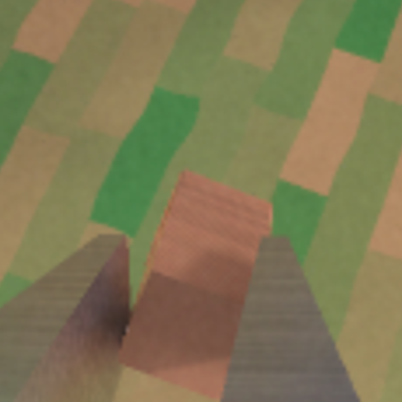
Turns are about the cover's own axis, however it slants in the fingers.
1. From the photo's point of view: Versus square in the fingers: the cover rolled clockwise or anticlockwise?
clockwise
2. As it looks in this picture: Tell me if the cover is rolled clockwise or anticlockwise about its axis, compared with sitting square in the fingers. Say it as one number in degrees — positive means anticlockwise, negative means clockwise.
-23
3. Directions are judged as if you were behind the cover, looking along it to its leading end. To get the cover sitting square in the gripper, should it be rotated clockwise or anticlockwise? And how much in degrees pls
23 degrees anticlockwise
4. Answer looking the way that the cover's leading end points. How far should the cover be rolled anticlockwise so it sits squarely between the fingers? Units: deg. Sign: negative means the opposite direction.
+23
